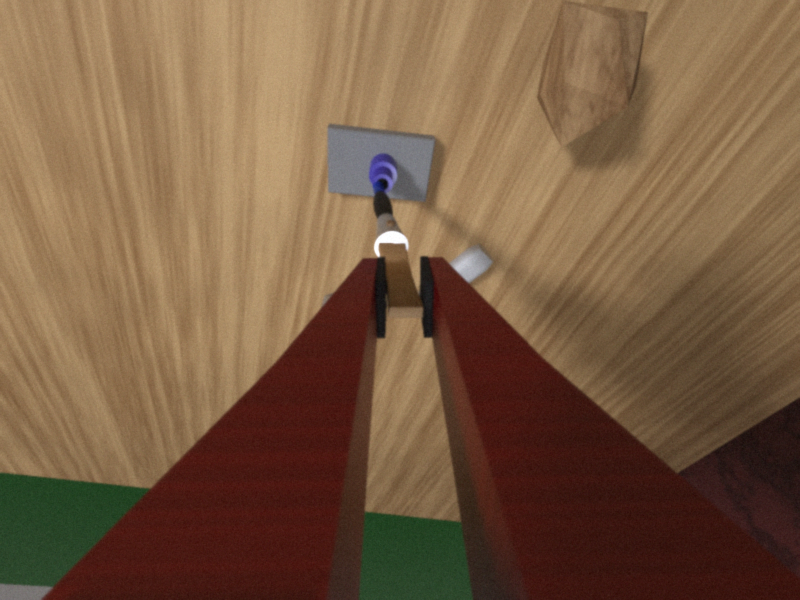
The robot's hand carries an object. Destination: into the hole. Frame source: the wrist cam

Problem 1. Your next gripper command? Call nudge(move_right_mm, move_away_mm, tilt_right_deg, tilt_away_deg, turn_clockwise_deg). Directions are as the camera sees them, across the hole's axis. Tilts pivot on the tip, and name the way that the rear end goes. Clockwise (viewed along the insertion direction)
nudge(1.8, -0.4, -7, 1, 0)
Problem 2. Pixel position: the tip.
[378, 186]
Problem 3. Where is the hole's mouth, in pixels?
[382, 184]
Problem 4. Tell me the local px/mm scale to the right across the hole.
2.3
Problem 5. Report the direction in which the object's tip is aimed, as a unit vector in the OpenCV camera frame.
[-0.13, -0.62, 0.77]
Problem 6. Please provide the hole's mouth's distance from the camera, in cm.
16.8 cm
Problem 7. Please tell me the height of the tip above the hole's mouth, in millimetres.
1.9 mm
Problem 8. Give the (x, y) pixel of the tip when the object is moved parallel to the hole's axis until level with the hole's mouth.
[378, 184]
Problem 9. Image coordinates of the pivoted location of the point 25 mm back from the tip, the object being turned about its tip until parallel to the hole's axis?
[376, 212]
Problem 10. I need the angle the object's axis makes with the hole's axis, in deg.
7°
